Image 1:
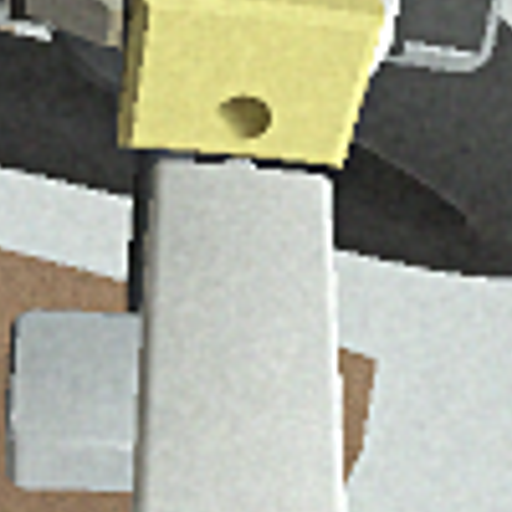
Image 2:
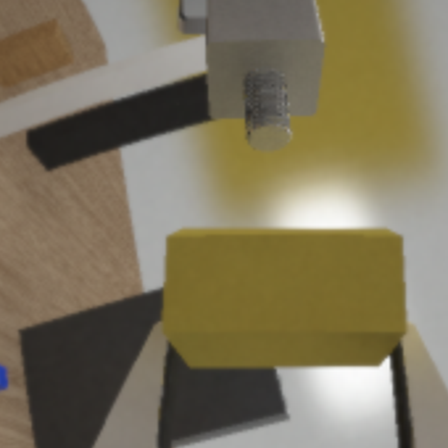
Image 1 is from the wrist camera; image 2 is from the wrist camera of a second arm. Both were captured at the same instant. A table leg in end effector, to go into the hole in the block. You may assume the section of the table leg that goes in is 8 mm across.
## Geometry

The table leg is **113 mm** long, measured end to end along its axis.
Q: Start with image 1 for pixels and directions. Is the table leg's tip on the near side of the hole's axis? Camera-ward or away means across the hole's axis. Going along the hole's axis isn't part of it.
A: Yes

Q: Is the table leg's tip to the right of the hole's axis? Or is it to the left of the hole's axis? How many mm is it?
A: 1.9 mm left

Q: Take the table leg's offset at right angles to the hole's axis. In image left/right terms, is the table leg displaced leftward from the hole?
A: Yes

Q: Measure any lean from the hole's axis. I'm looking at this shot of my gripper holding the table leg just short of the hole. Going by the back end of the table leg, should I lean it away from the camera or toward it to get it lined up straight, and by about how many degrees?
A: Away from the camera, 10°

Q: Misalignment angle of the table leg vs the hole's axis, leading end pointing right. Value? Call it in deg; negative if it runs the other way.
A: 2

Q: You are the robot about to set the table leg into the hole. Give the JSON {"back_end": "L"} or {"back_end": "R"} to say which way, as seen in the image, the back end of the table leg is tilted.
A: {"back_end": "L"}
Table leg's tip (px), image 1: (233, 183)
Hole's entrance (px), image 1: (242, 118)
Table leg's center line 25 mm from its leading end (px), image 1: (232, 285)
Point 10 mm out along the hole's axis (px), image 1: (245, 159)
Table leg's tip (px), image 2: (269, 138)
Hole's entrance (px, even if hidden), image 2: (286, 243)
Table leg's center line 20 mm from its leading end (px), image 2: (262, 60)
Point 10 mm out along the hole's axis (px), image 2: (286, 186)
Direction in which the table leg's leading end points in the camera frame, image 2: [0.07, 0.94, -0.33]
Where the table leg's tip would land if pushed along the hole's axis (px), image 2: (268, 253)
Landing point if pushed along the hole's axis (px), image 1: (227, 92)
